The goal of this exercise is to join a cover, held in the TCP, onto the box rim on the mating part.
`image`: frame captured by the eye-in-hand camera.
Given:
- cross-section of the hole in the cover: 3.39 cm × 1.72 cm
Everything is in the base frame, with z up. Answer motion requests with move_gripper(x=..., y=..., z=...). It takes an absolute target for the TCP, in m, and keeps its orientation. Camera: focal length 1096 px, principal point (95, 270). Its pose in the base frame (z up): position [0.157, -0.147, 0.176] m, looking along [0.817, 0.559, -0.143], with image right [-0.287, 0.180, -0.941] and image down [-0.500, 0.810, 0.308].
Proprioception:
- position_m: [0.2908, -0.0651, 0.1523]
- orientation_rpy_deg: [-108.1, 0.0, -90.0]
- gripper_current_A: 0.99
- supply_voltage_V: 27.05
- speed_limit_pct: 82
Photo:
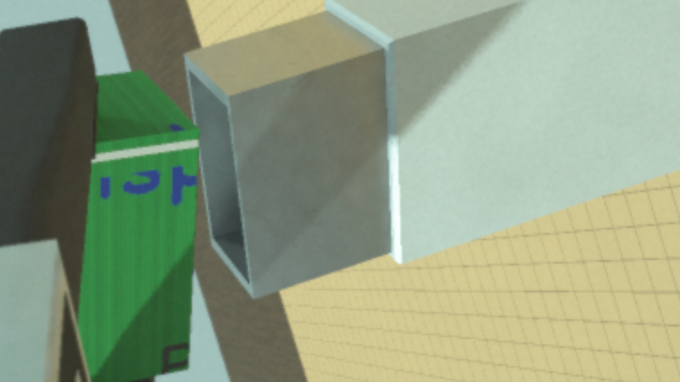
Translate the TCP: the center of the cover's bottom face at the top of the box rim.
move_gripper(x=0.2910, y=-0.0691, z=0.1435)
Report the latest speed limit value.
82%
